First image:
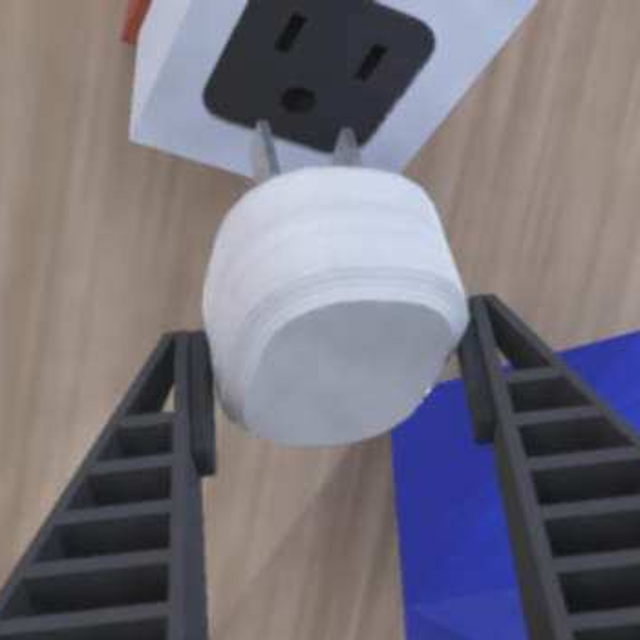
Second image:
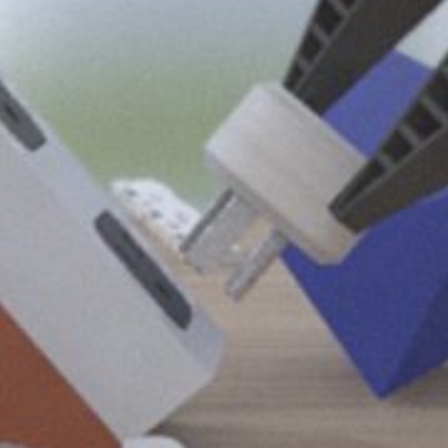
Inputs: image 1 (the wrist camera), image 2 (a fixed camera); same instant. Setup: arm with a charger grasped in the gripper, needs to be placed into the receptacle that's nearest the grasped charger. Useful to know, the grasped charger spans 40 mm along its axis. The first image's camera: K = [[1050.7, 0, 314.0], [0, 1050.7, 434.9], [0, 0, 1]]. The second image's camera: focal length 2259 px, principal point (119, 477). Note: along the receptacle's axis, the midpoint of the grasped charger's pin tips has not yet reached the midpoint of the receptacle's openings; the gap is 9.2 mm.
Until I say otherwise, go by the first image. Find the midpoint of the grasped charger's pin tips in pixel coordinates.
(291, 166)
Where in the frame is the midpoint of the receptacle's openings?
(315, 73)
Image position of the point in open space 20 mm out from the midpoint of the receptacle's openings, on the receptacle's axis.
(316, 180)
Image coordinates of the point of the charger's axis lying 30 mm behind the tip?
(330, 320)
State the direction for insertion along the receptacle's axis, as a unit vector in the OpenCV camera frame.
[-0.01, -0.89, 0.46]
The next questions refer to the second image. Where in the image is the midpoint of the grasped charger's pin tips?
(209, 277)
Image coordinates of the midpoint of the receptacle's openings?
(145, 269)
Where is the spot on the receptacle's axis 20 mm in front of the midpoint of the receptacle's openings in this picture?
(216, 208)
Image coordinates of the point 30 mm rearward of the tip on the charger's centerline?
(302, 168)
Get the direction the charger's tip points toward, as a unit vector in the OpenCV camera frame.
[-0.64, 0.75, 0.16]
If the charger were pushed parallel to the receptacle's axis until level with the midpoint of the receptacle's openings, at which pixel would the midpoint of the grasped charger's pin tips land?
(176, 305)
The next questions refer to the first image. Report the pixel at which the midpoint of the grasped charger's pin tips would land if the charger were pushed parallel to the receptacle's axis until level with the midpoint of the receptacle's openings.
(291, 120)
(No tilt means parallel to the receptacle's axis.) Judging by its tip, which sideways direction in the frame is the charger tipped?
Left
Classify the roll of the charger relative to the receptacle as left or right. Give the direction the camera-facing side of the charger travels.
left
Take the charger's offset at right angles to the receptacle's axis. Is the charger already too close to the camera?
No
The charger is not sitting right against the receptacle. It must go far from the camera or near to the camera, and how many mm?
Near to the camera, by 9.5 mm.
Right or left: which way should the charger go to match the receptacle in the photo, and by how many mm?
Right, 3.6 mm
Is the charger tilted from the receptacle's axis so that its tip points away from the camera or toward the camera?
away
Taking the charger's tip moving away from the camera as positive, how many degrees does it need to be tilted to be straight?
-5°
